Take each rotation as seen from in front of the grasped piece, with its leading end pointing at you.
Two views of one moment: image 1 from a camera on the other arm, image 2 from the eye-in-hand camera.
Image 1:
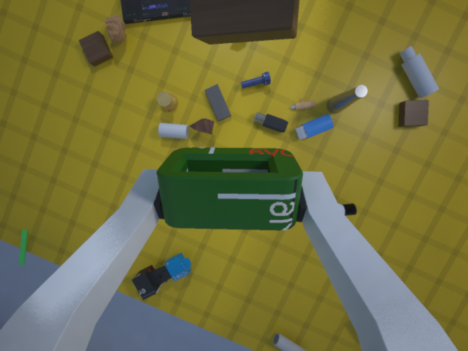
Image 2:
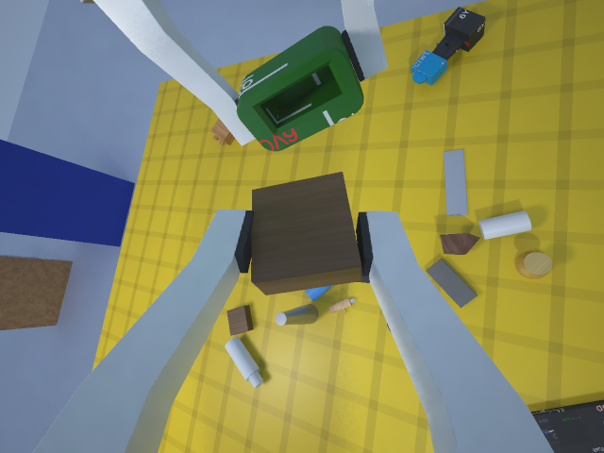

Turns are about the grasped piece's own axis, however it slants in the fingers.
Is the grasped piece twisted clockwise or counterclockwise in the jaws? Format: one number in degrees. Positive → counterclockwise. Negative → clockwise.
-9.6
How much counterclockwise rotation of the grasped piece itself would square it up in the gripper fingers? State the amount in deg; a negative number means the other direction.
+9.6
